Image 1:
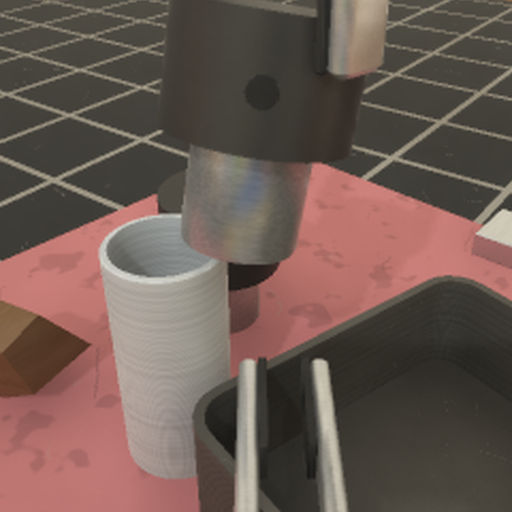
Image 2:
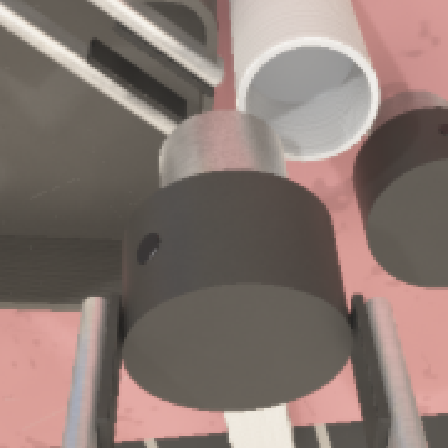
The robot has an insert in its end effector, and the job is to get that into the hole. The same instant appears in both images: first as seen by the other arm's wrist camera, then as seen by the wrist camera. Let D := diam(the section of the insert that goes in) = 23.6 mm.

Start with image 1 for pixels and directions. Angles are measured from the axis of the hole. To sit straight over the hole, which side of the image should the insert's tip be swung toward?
Right
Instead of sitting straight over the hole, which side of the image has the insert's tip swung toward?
Left
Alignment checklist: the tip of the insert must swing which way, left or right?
right
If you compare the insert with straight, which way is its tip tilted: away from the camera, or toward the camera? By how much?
Toward the camera, 9 degrees
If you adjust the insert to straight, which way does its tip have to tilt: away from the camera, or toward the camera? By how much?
Away from the camera, 9 degrees
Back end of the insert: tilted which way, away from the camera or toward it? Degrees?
Away from the camera, 9°
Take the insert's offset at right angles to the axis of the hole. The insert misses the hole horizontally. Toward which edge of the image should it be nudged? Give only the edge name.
left
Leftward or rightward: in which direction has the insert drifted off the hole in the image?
Rightward
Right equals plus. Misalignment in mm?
15.5 mm
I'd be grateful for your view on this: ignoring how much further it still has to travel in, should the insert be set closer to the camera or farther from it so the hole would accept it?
farther
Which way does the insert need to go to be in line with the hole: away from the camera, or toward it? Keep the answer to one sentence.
It needs to go away from the camera.
